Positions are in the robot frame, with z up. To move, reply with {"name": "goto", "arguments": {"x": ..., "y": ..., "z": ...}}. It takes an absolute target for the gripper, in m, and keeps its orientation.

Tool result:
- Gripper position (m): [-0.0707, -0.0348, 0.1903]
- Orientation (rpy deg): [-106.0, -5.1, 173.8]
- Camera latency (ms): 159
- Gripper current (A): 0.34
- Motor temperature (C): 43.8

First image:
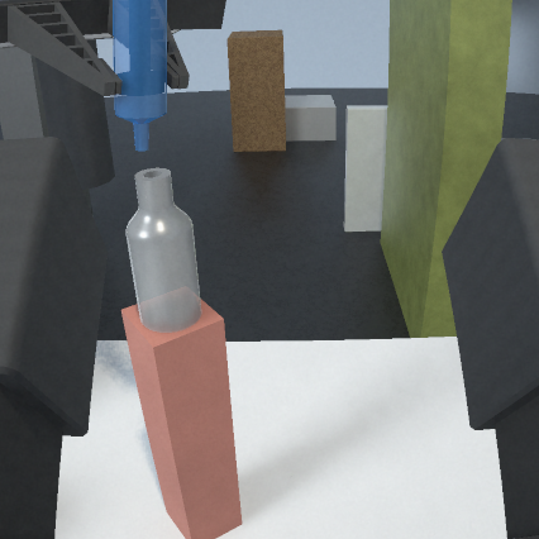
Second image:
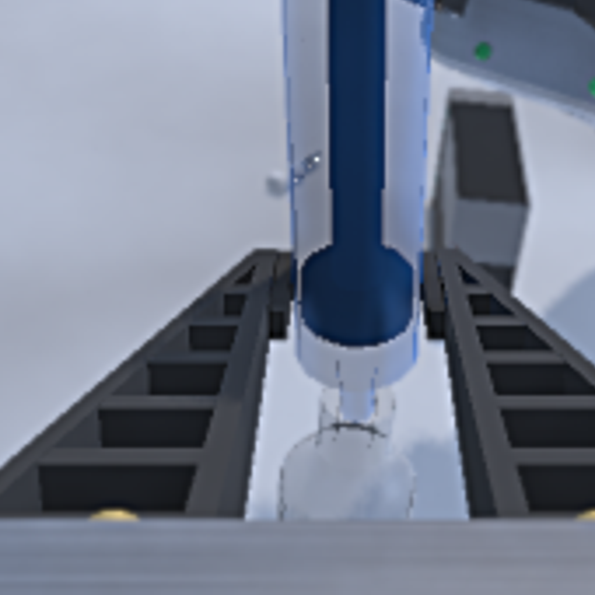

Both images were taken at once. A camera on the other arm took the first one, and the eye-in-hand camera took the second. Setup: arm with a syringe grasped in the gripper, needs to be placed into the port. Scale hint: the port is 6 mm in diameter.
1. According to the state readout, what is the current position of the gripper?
[-0.0707, -0.0348, 0.1903]
